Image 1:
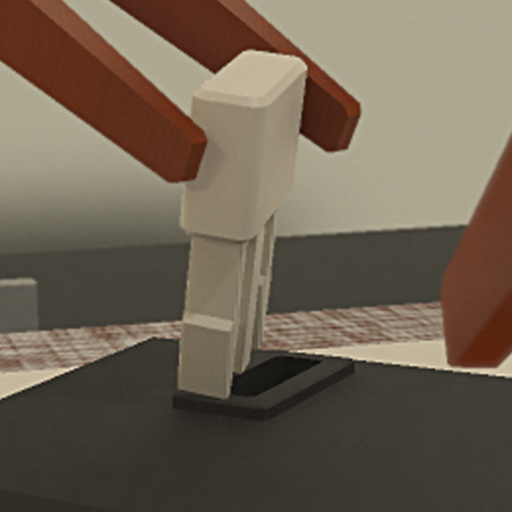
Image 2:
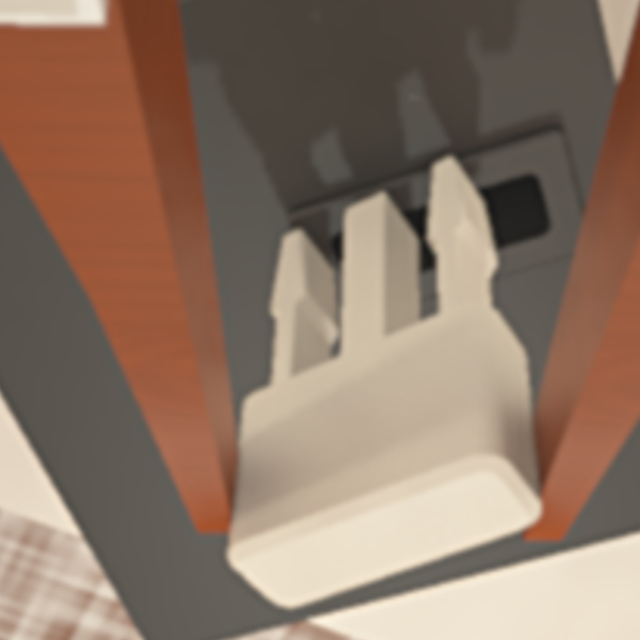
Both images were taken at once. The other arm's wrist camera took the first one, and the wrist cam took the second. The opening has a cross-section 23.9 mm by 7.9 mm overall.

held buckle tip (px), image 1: [220, 365]
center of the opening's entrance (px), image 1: [266, 375]
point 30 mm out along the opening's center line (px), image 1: [264, 173]
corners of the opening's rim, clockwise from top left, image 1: [203, 391], [277, 355], [325, 360], [253, 397]
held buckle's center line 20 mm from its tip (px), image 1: [234, 237]
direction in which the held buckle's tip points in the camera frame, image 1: [-0.05, 0.93, 0.36]
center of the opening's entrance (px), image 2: [440, 234]
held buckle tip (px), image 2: [381, 221]
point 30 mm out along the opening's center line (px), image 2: [467, 381]
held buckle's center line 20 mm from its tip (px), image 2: [381, 349]
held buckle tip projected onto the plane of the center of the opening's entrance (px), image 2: [381, 212]
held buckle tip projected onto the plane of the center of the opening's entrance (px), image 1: [221, 380]
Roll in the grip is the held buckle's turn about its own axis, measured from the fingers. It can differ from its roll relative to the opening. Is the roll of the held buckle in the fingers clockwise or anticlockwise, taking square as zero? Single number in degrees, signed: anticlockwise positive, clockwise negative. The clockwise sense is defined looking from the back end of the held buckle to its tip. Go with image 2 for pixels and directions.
32.0
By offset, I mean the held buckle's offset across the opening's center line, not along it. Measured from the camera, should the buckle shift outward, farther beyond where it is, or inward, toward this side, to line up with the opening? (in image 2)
Outward
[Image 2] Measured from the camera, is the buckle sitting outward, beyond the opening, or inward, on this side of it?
Inward
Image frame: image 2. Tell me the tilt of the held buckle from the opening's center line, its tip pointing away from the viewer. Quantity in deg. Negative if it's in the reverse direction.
-11.7
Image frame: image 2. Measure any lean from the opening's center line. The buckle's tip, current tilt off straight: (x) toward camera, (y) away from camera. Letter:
x
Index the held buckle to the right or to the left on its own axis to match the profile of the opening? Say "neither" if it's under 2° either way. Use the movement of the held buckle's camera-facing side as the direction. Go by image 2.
right
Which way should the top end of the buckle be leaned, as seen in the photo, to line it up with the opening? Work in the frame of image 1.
Left
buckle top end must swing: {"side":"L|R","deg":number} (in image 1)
{"side":"L","deg":6.7}
